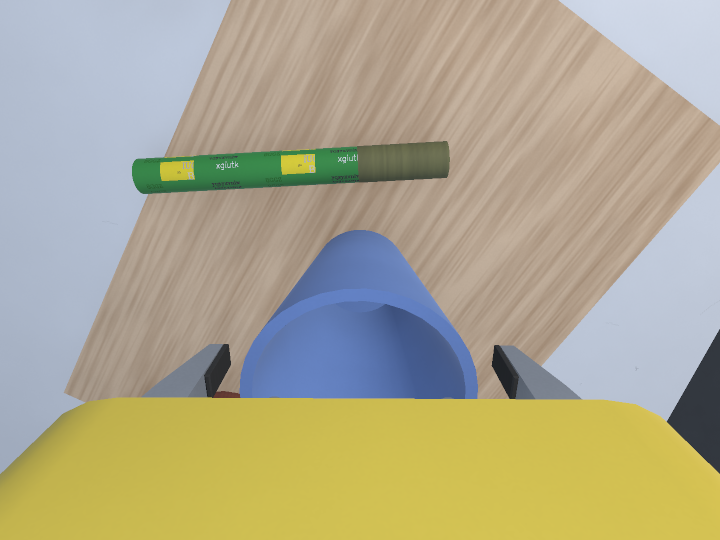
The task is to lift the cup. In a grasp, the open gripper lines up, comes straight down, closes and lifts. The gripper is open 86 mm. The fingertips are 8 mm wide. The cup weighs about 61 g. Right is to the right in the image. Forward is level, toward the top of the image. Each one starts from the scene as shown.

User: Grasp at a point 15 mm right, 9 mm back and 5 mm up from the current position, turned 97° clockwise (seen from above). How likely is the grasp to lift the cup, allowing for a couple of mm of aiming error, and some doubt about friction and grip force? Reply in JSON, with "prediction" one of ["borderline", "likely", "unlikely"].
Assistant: {"prediction": "borderline"}

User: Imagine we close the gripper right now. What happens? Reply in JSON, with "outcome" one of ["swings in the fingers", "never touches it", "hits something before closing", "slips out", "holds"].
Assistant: {"outcome": "holds"}

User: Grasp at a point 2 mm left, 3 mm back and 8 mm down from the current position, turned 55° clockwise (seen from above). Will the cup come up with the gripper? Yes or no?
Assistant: Yes
